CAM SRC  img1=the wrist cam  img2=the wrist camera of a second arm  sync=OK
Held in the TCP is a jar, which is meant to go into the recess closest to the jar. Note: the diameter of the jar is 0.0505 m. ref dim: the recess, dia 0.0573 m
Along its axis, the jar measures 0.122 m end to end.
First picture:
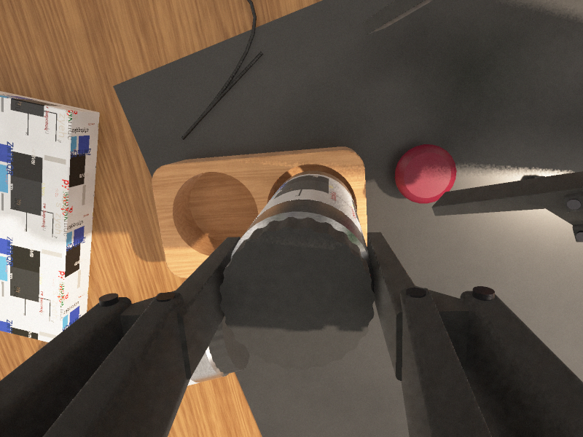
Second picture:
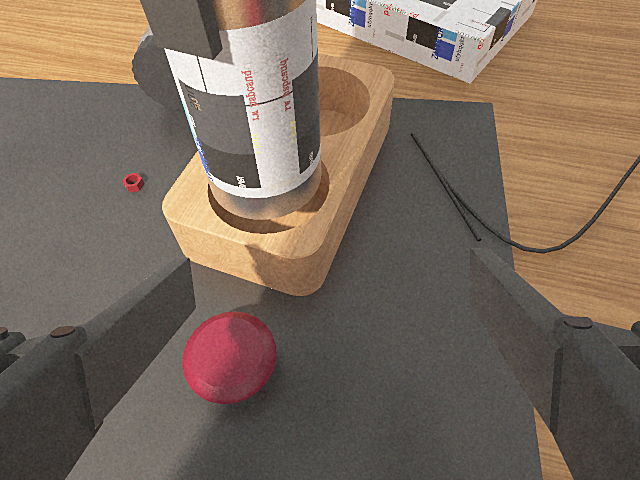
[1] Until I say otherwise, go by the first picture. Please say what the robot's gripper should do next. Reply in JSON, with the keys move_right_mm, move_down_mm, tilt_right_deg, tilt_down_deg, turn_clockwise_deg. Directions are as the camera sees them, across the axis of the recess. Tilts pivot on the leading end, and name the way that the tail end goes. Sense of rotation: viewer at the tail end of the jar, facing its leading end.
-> {"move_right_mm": -1.3, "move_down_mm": 0.2, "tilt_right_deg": 0, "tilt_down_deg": 0, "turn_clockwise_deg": 0}
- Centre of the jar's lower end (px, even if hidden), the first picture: [313, 210]
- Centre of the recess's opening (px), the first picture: [311, 209]
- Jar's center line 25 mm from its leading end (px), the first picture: [311, 221]
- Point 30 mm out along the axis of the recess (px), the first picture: [309, 221]
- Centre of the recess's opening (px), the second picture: [268, 183]
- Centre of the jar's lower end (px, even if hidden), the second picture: [266, 178]
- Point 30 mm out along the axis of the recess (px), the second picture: [260, 136]
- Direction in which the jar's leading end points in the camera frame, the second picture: [0.04, 0.57, 0.82]
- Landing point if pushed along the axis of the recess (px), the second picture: [267, 185]
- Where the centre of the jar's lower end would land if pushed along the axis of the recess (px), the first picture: [313, 208]
